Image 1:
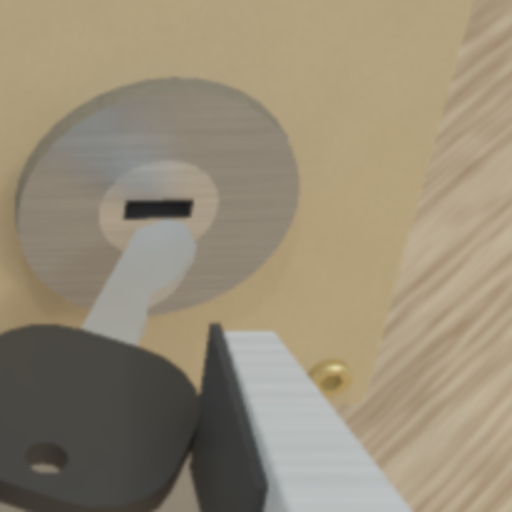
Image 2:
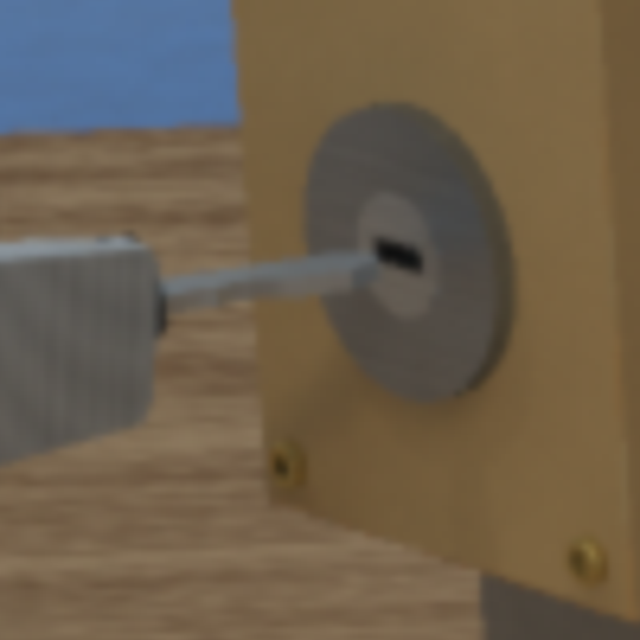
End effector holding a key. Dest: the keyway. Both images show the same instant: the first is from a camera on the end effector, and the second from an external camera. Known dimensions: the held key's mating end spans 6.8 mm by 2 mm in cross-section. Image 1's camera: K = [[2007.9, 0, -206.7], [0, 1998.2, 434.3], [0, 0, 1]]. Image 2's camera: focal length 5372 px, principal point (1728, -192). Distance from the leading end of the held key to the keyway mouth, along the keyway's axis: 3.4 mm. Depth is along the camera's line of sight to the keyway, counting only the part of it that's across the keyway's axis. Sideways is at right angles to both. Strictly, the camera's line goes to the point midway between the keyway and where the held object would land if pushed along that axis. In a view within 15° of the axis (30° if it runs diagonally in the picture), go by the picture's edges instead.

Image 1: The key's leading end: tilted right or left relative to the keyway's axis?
Right
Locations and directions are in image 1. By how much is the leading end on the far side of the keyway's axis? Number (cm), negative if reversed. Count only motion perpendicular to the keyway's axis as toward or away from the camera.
0.05
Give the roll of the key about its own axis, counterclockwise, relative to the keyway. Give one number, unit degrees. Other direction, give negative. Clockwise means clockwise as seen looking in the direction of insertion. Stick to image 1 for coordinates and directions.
0
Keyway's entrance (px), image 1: (158, 209)
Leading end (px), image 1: (175, 229)
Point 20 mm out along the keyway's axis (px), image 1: (194, 330)
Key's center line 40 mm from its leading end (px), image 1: (41, 475)
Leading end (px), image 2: (377, 266)
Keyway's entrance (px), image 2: (397, 255)
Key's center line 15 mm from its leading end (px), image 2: (222, 290)
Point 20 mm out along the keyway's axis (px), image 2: (230, 304)
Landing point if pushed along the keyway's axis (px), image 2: (405, 258)
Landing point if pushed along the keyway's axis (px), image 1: (169, 209)
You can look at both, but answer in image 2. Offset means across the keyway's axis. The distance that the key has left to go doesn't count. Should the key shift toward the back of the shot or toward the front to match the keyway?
Toward the back
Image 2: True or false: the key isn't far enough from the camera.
True
